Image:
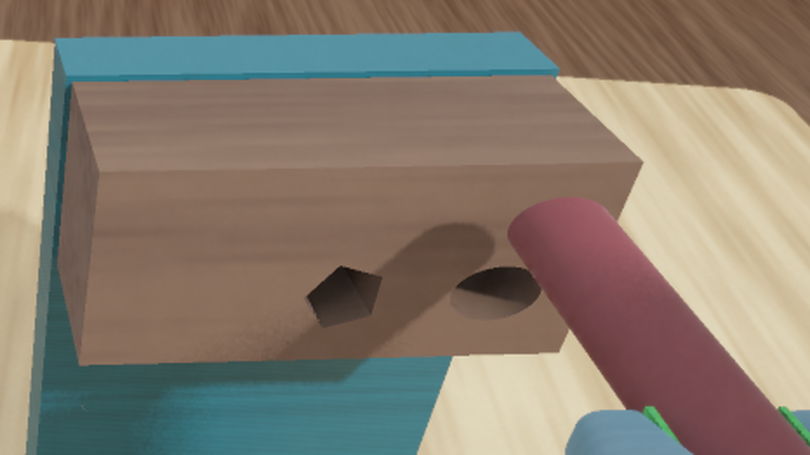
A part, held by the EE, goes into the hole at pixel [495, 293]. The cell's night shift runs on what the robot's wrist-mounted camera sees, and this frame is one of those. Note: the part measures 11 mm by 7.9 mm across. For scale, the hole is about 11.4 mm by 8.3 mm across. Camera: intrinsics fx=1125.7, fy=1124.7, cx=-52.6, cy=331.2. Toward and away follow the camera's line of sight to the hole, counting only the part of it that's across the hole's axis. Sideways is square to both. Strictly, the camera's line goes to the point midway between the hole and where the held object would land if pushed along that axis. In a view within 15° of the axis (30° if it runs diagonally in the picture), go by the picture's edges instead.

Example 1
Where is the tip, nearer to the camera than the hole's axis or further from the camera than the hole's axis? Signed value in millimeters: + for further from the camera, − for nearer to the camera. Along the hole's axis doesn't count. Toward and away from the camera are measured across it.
-11.8
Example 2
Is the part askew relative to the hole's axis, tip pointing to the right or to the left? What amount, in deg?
right, 2 degrees
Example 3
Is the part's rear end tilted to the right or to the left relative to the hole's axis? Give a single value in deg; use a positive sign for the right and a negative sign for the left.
-2
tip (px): [558, 227]
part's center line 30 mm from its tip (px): [701, 412]
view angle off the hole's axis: 45 degrees
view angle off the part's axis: 43 degrees
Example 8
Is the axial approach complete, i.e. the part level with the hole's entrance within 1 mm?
no
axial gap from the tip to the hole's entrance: 8.3 mm
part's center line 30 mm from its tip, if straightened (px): [718, 412]
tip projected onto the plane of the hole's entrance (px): [524, 188]
